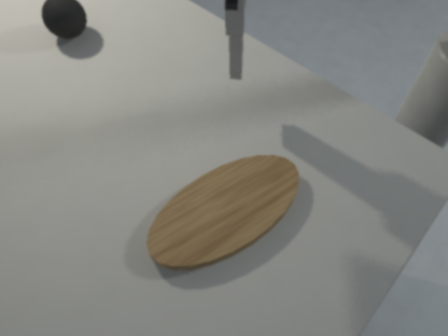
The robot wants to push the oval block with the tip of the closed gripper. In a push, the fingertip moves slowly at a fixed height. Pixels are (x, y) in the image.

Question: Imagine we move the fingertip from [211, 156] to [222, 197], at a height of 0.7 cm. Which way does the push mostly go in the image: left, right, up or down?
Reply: down

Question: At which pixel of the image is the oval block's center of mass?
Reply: [226, 209]

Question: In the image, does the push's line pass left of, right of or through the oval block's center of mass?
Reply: Through it

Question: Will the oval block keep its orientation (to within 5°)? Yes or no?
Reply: Yes
